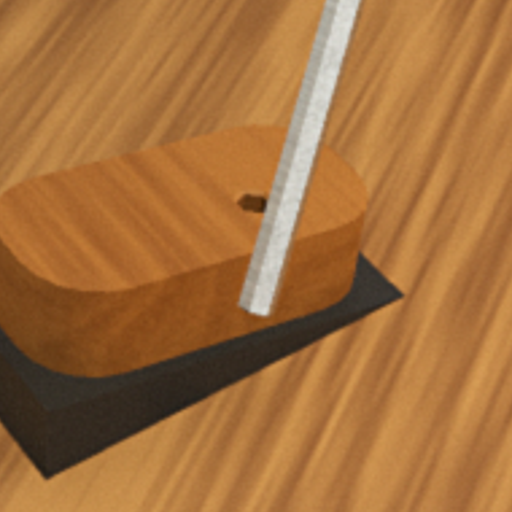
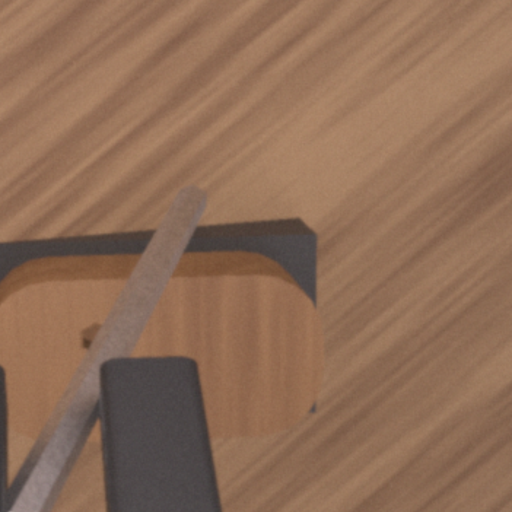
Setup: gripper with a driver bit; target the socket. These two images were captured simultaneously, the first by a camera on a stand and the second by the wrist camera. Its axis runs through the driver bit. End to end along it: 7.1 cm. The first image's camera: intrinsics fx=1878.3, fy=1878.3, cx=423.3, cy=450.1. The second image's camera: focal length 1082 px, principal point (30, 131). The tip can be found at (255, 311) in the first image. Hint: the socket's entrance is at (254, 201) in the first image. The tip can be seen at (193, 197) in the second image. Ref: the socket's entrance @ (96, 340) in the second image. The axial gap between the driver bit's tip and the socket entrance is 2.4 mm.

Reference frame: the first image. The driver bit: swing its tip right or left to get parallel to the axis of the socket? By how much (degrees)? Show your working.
Tip at (255, 311)
30 mm back along its center line: (323, 77)
If it were straight, that would be at (283, 105)
The difference has a component of 36.9 px right
At about 8.61 px/mm, that's 36.9 / 8.61 = 4.3 mm
Its tail end leans asin(4.3 / 30) = 8° that way, so its tip points left
Final answer: right, 8°

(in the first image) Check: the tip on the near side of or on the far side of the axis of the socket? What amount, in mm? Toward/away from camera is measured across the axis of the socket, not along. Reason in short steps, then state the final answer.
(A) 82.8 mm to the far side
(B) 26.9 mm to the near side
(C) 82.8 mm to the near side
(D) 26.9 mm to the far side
The first image: tip at (255, 311), socket at (254, 201)
The second image: tip at (193, 197), socket at (96, 340)
Let g be the gap along the axis, d the offset away from the first image's camera, and s the offset to the right in the first image
s ≈ 2.0 mm
In the first image it looks -13.4 mm out along the axis: 0.82 g + 0.57 d = -13.4
In the second image it looks 17.4 mm across the axis (right is positive): -0.7 d - 0.71 s = 17.4
Solving: g = 2.3 mm, d = -26.9 mm
Final answer: B

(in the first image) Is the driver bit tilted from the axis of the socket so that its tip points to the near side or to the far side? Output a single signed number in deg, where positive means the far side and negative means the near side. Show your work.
If it were straight, the driver bit would be seen about 52° from end-on
It's seen about 76° from end-on
Its tail end leans 76 - 52 = 24° to the far side, so its tip points to the near side
Final answer: -24
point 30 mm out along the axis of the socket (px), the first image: (280, 4)
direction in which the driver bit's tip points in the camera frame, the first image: [-0.30, 0.91, 0.28]
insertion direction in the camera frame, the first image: [-0.17, 0.73, 0.66]
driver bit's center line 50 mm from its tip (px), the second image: (85, 396)
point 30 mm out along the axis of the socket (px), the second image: (109, 421)
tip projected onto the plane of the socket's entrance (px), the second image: (191, 193)
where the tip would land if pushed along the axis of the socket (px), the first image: (253, 326)

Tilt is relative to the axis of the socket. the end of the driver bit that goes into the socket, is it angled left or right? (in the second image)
right

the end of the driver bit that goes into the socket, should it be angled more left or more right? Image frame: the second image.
left

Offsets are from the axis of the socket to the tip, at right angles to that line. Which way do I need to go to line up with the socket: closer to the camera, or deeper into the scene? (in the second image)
Deeper into the scene.

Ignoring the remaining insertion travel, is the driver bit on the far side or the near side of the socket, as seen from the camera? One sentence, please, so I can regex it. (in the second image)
It is on the near side.
